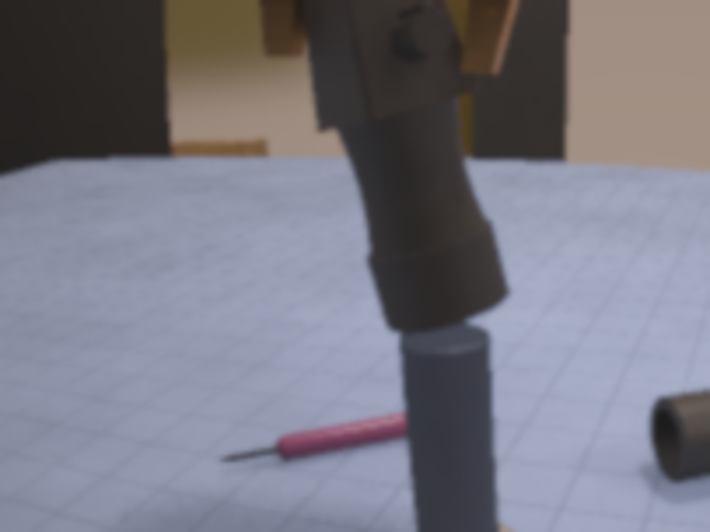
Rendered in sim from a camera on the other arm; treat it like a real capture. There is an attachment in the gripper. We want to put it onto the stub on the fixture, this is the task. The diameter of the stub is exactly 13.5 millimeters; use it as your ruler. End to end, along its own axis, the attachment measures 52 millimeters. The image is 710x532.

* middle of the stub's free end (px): [444, 337]
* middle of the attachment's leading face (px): [448, 309]
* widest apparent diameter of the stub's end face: 92 px
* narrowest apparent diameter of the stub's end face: 32 px
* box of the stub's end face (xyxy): [398, 321, 490, 354]
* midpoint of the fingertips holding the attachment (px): [378, 62]
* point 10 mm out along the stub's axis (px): [441, 270]
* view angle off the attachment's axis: 75°
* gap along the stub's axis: 2.3 mm
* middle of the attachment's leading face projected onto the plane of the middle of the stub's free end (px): [448, 324]
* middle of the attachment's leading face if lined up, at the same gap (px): [444, 321]
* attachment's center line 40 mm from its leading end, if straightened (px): [442, 37]
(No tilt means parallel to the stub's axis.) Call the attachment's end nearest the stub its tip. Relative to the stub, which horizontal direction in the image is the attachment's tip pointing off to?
Right
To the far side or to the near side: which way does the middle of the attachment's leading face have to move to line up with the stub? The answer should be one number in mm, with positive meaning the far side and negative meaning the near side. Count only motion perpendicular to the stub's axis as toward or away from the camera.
-5.5
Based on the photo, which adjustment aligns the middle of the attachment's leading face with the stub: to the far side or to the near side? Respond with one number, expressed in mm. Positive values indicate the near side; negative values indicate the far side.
5.5
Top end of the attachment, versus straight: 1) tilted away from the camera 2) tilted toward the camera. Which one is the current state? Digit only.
1
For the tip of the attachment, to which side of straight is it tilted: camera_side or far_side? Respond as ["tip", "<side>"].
["tip", "camera_side"]
